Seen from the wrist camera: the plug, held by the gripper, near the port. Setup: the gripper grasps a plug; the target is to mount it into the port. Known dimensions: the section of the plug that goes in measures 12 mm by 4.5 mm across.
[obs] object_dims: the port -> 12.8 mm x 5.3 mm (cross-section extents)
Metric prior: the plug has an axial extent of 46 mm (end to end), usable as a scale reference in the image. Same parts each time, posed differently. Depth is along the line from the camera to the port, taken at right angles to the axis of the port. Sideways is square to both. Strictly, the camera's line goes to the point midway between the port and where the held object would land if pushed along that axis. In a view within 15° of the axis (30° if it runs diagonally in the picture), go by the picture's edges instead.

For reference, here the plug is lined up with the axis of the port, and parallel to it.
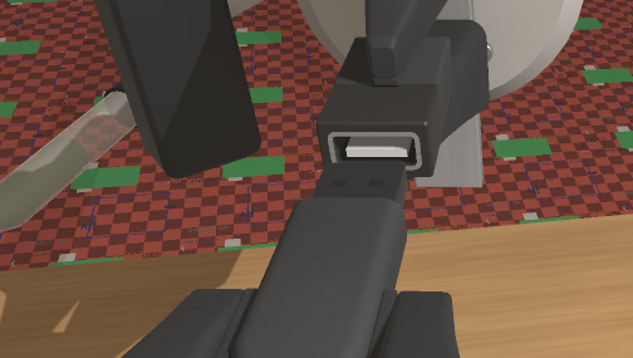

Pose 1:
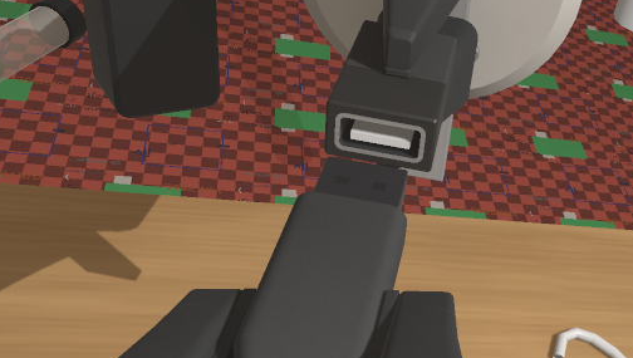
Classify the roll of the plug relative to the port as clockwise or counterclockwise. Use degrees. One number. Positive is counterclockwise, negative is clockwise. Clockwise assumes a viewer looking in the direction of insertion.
0
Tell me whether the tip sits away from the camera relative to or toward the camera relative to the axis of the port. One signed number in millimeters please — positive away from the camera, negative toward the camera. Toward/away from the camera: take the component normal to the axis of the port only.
+0.1
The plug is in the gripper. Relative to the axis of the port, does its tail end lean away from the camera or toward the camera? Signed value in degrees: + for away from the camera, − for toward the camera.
0
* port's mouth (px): [379, 138]

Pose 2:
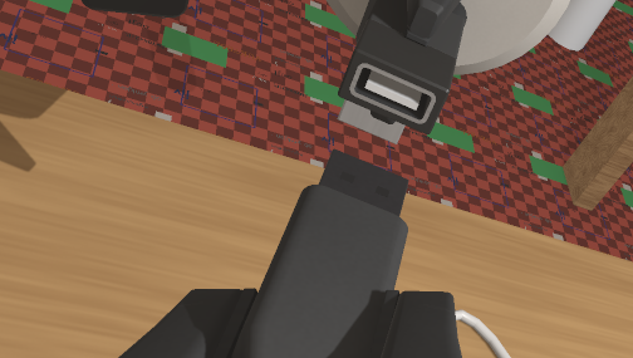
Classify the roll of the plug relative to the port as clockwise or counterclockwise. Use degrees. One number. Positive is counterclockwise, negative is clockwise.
0
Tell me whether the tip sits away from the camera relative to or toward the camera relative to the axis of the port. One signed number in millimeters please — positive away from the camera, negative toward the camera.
-0.1
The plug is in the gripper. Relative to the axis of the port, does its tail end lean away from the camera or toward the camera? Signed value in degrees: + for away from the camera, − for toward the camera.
0
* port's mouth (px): [393, 94]

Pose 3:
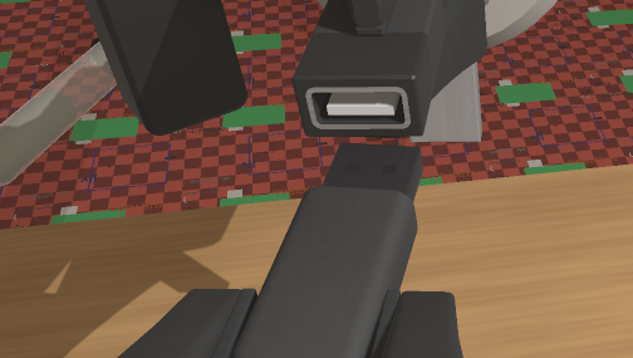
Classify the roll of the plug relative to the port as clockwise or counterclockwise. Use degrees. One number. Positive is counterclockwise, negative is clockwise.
-1
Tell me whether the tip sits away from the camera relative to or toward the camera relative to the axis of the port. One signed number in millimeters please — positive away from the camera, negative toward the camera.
+6.1
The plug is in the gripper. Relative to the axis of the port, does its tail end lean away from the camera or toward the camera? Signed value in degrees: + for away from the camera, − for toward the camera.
+5
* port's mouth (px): [358, 108]

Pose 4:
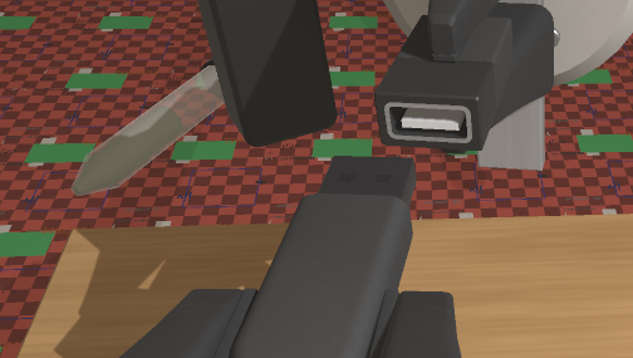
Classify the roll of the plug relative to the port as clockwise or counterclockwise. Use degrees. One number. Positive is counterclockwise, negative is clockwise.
0
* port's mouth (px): [428, 122]

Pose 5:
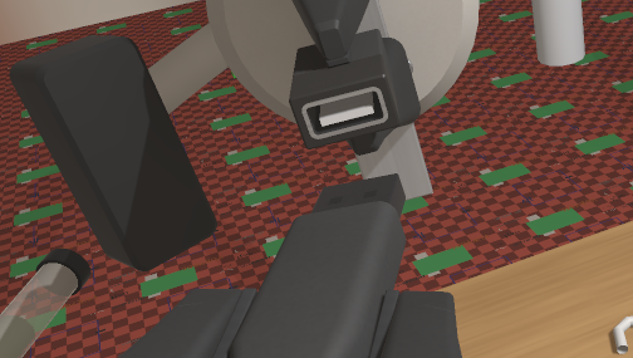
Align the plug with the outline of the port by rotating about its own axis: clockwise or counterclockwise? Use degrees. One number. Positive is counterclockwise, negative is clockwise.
-1
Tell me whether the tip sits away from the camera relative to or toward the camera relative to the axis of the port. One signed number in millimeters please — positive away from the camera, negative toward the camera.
+2.9
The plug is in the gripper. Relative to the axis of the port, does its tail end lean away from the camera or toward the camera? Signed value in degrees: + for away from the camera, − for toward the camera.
+3
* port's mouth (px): [345, 113]

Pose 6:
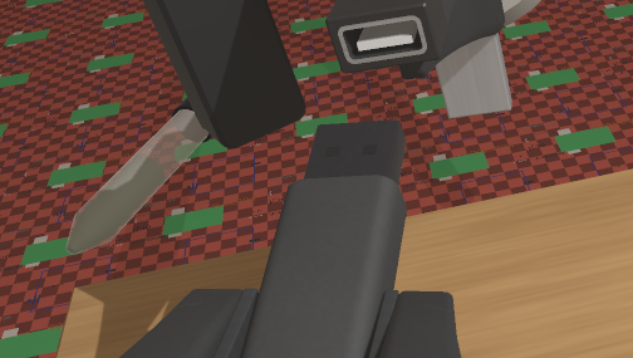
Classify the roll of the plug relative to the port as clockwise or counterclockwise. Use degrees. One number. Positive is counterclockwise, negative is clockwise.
-3
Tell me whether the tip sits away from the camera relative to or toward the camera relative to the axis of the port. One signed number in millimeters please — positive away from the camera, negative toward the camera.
+0.7
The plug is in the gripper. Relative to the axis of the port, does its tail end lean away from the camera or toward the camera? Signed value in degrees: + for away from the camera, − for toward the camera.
+15
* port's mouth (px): [382, 40]

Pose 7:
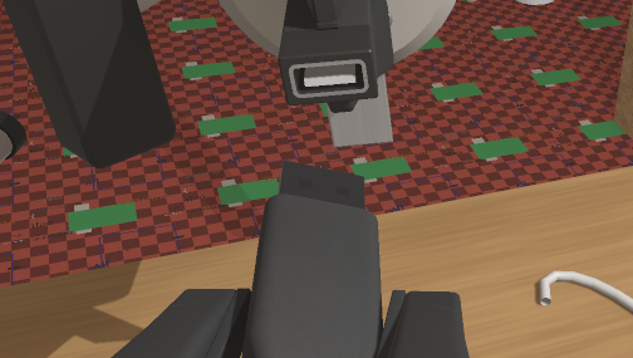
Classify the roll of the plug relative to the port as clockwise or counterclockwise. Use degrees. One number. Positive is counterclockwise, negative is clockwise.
-20
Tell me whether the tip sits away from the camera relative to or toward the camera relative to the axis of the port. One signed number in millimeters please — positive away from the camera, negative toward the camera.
-2.4
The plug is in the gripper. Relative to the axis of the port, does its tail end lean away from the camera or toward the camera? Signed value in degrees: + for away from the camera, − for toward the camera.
0
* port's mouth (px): [329, 78]
